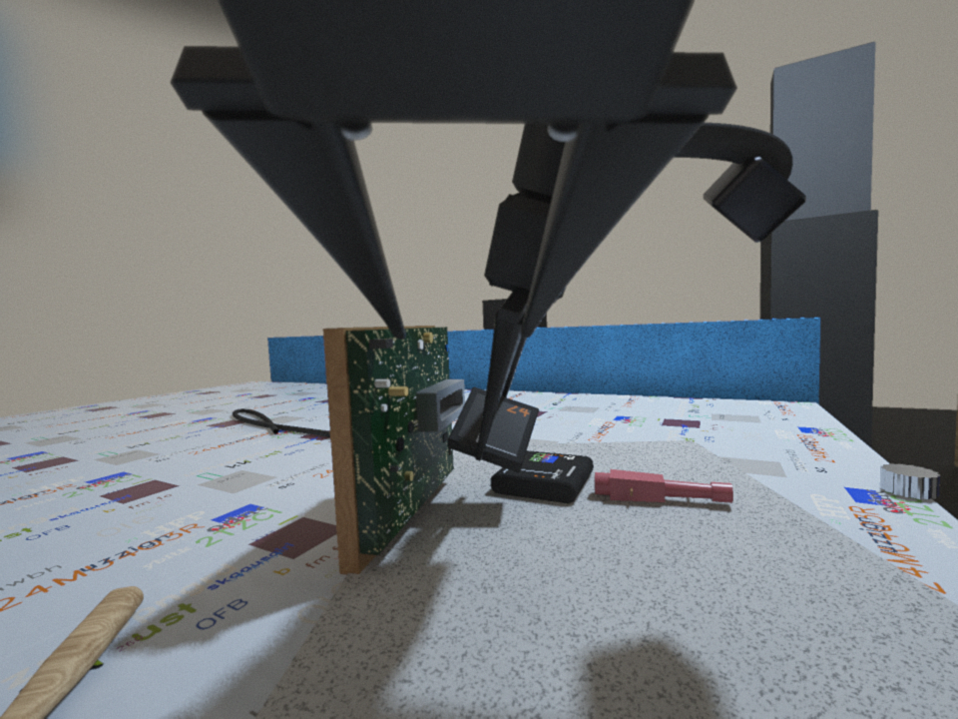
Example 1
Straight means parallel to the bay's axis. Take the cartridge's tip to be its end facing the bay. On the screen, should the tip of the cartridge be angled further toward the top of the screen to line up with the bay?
No
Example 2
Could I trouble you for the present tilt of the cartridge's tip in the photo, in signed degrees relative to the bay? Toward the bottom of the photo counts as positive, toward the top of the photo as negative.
-18°
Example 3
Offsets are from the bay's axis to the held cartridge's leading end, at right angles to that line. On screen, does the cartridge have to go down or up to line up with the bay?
Up
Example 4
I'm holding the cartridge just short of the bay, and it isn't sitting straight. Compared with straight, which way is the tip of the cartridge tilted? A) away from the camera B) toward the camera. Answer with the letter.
B
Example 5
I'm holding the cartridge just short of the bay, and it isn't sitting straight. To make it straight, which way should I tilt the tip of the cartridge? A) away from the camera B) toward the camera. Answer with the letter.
A
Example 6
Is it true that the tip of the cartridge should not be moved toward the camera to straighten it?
Yes
